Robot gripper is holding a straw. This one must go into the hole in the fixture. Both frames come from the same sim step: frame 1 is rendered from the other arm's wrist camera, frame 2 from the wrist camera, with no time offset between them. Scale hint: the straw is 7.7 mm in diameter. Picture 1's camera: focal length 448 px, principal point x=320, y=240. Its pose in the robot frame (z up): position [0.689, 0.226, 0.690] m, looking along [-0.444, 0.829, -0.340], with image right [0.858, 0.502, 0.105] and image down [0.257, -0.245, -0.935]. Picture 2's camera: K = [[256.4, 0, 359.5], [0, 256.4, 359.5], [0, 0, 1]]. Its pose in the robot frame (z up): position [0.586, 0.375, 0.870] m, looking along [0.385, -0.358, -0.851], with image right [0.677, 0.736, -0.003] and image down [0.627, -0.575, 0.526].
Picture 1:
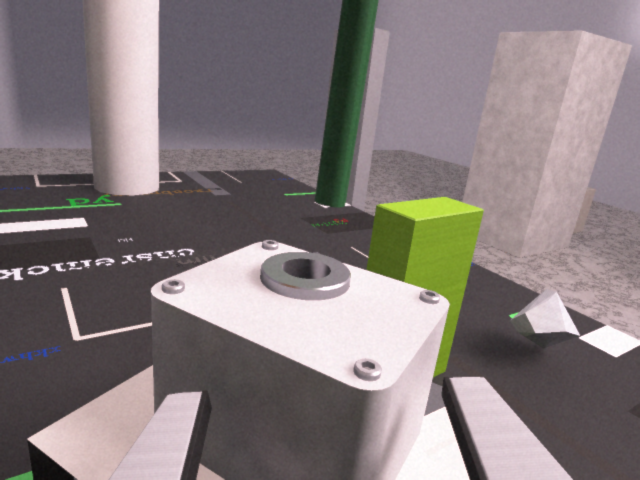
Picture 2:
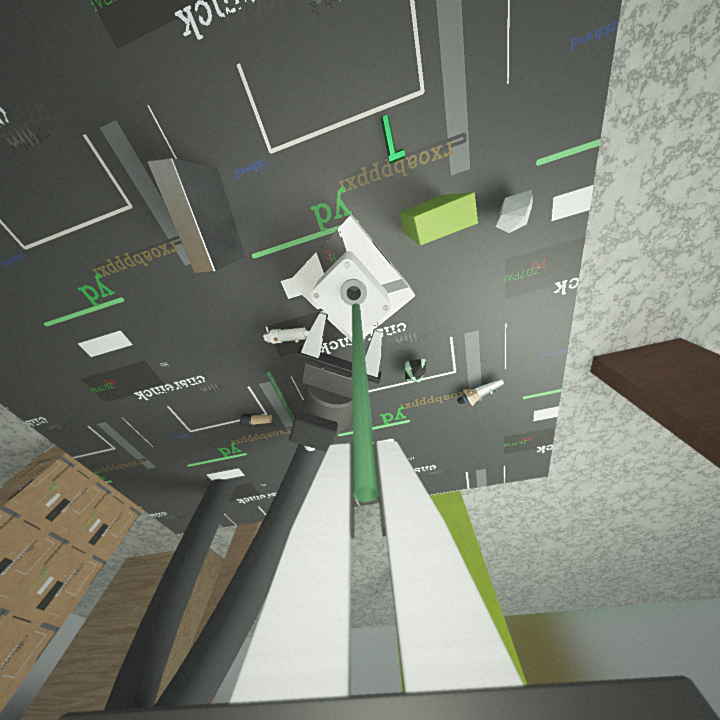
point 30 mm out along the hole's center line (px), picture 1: x=317, y=157
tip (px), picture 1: x=329, y=202
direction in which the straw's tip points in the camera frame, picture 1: [-0.14, 0.93, 0.33]
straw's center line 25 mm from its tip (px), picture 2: x=356, y=318
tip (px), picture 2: x=355, y=307

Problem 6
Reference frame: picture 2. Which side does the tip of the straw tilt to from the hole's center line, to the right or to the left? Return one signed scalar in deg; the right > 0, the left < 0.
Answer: -2

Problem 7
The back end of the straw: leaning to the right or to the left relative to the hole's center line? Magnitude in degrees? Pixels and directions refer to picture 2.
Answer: 2° right

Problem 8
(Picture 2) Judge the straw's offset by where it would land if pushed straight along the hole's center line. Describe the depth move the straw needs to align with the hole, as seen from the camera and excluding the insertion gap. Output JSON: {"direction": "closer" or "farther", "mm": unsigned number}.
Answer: {"direction": "closer", "mm": 5.8}

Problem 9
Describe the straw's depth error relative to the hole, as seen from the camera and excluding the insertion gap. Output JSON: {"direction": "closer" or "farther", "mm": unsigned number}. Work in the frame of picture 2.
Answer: {"direction": "farther", "mm": 5.8}
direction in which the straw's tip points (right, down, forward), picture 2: [-0.03, -0.52, 0.85]
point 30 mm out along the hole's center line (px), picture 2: x=352, y=304
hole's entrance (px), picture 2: x=353, y=293
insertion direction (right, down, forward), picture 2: [0.00, -0.53, 0.85]
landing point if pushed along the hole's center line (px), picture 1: x=321, y=277
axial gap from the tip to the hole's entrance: 20.2 mm
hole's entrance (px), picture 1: x=306, y=268
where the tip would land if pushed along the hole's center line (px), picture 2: x=356, y=299

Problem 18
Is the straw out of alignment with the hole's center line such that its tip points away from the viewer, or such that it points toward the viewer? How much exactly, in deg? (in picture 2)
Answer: 0°

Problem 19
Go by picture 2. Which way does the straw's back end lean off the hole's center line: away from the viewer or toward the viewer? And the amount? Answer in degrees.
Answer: 0°
